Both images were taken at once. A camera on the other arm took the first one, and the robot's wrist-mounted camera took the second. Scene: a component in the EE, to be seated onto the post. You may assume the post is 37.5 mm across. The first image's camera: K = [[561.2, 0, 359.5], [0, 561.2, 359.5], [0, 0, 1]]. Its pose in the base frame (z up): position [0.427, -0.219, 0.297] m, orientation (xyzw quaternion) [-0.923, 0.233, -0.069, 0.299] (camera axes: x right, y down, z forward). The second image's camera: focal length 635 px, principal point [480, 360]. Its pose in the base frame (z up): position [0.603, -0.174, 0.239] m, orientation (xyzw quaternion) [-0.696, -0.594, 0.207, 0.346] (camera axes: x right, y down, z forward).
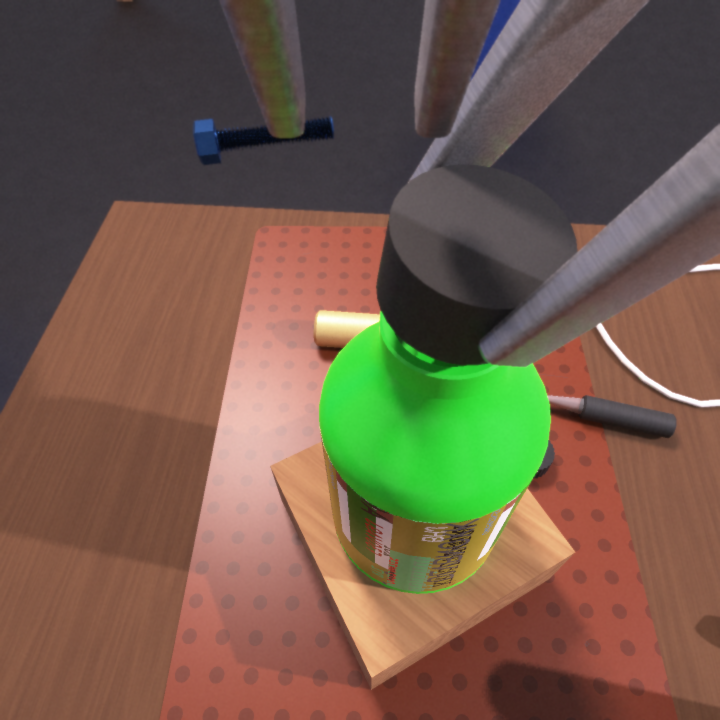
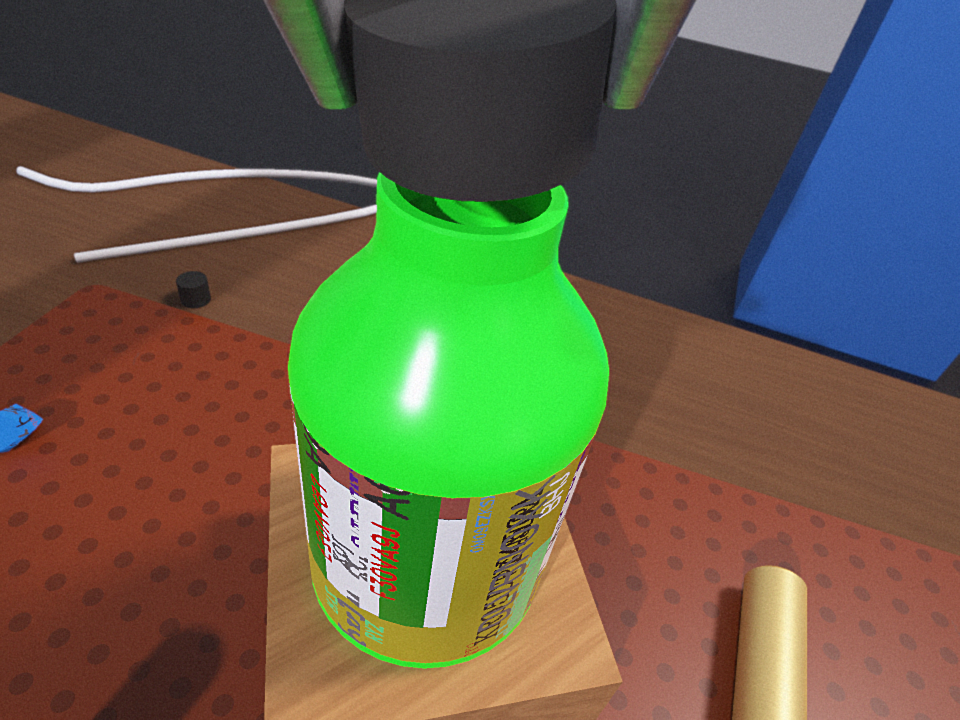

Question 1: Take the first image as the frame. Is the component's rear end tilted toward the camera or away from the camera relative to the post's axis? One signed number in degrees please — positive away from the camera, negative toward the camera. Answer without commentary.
-4
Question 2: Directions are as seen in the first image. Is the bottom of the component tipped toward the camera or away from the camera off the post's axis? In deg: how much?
Away, 4°
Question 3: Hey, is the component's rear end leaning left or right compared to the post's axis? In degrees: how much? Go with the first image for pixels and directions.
Right, 7°
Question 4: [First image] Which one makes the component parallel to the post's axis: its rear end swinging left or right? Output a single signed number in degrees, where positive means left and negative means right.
7
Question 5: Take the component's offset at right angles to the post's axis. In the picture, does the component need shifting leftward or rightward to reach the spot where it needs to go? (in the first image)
It needs shifting leftward.
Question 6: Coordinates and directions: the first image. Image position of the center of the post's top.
[448, 320]
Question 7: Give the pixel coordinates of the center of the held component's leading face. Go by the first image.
[457, 294]
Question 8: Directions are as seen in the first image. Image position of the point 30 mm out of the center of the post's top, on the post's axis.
[463, 235]
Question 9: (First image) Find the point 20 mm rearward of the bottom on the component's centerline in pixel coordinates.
[479, 241]
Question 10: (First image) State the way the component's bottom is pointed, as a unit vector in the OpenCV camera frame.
[-0.09, 0.50, 0.86]
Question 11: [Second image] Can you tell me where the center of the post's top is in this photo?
[474, 184]
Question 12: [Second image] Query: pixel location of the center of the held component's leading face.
[479, 138]
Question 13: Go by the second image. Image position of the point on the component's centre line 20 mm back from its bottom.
[479, 20]
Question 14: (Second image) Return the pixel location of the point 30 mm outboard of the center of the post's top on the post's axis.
[495, 16]
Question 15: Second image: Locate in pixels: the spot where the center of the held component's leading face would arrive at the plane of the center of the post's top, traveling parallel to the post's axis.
[473, 187]
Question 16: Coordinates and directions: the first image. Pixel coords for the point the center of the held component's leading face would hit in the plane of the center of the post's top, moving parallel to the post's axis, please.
[452, 319]
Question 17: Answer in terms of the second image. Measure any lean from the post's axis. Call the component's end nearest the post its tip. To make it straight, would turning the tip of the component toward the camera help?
Yes
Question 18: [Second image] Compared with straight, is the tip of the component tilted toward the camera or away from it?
The tip is tilted 5° away from the camera.
